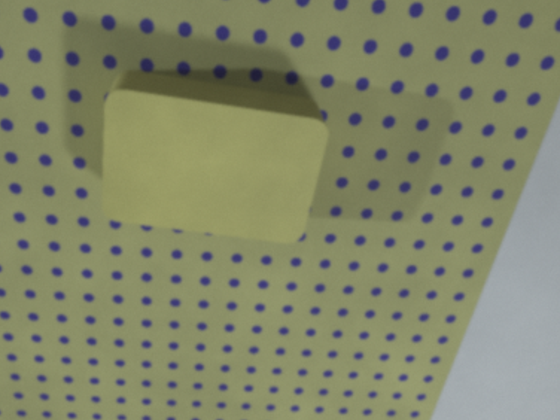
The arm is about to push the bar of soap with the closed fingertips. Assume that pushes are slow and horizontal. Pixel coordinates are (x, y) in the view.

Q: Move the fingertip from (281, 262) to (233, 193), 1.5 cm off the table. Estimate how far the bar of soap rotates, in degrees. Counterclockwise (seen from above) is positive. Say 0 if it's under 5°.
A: 10
